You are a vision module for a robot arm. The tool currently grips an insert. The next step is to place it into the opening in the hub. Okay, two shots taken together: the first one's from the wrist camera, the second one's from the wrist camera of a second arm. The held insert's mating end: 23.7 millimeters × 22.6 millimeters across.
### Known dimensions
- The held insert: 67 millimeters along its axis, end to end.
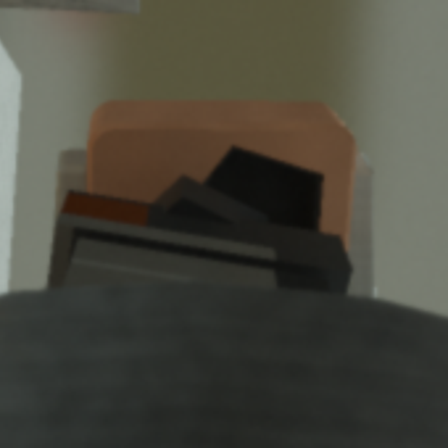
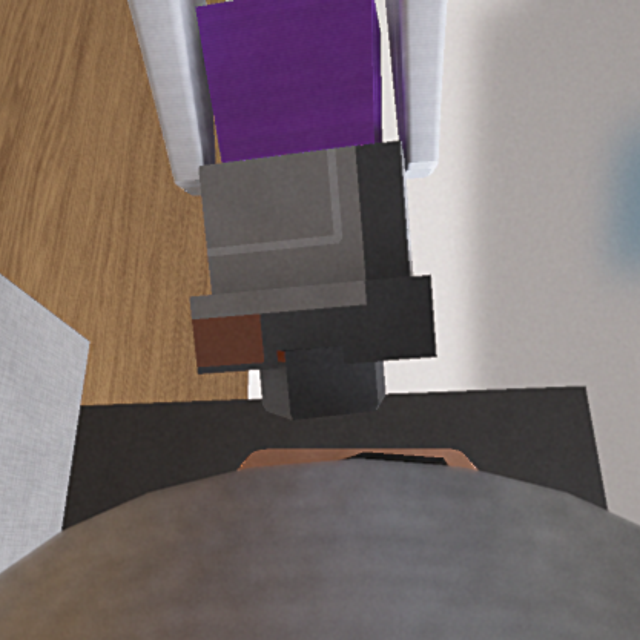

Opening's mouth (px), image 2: (389, 469)
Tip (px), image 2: (328, 407)
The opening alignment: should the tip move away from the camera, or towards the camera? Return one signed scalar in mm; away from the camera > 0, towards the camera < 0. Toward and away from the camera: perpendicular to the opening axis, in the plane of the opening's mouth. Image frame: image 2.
-0.2
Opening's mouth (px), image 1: (254, 219)
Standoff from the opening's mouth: 11.5 mm
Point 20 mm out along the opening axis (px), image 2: (389, 361)
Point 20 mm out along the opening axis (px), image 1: (272, 268)
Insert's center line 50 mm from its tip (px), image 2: (303, 125)
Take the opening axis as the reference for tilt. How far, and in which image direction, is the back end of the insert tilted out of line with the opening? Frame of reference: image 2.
5° to the left
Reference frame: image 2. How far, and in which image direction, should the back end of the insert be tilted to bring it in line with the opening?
5° to the right
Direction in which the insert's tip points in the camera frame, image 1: [0.03, -0.31, 0.95]
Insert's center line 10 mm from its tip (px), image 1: (194, 271)
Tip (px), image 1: (194, 244)
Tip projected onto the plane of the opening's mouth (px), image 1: (189, 218)
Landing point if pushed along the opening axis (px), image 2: (328, 468)
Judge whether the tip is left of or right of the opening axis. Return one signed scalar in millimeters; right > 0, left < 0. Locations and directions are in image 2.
-11.2
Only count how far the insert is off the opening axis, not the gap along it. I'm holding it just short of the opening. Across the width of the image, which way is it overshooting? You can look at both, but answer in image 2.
To the left.
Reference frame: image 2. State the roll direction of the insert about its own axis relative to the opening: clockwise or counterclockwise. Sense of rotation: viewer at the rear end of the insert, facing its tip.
Clockwise
